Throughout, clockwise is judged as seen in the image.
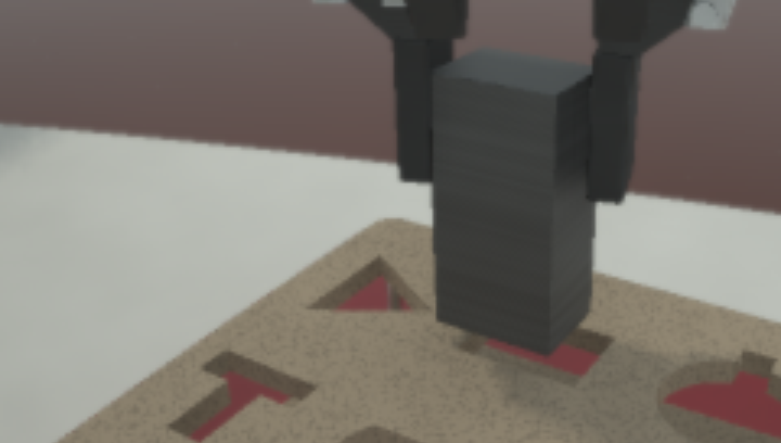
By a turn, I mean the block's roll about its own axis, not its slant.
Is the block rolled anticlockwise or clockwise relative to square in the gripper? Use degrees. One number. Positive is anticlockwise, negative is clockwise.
-16

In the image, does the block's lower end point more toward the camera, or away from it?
away

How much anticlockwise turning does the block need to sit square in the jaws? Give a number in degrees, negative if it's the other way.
16
